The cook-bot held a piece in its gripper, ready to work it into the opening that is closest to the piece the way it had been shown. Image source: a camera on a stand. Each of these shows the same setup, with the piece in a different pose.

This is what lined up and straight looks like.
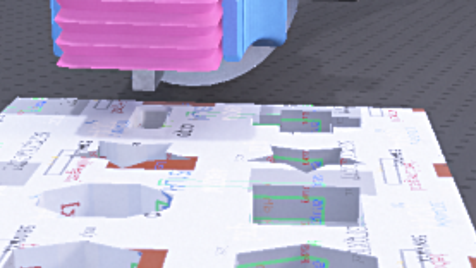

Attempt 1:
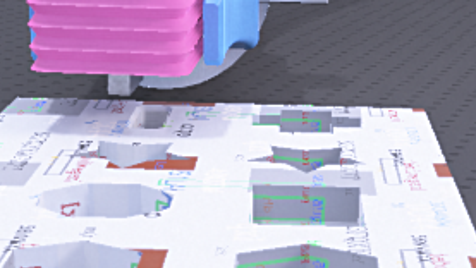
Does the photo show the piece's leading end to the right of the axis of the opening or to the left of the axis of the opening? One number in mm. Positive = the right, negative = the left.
-5
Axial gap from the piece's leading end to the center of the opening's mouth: 7 mm

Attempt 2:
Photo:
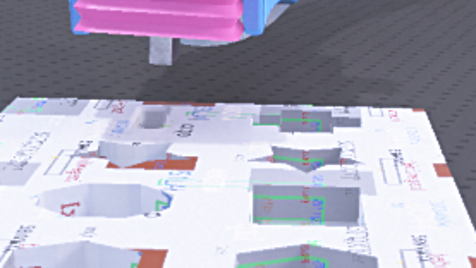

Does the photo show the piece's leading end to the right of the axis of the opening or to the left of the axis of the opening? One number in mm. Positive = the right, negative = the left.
4
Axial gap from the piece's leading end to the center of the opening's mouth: 14 mm

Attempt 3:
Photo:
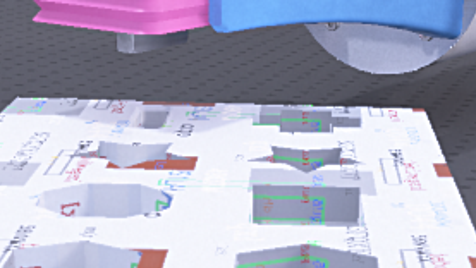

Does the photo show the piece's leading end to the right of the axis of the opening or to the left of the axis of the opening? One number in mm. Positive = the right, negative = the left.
1
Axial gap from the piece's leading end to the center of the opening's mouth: 15 mm

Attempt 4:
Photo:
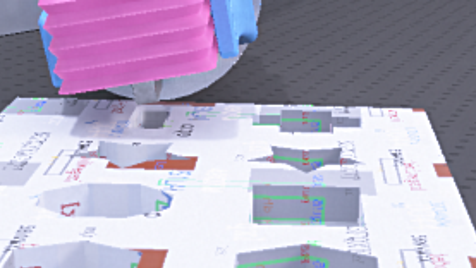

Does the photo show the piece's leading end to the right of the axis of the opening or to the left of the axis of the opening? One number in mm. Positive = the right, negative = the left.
0
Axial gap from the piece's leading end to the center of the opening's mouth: 5 mm

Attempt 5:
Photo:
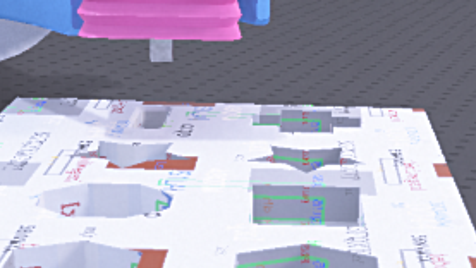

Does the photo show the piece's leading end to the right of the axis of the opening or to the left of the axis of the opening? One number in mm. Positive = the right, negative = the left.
3
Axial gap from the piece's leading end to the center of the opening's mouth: 15 mm

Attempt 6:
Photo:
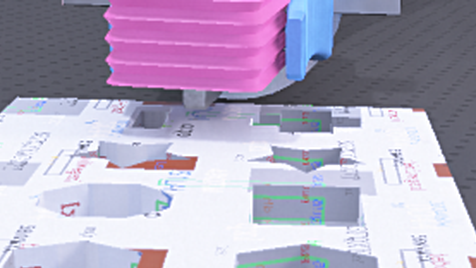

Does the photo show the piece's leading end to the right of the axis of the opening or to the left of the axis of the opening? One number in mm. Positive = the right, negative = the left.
13
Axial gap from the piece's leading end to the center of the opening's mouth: 4 mm
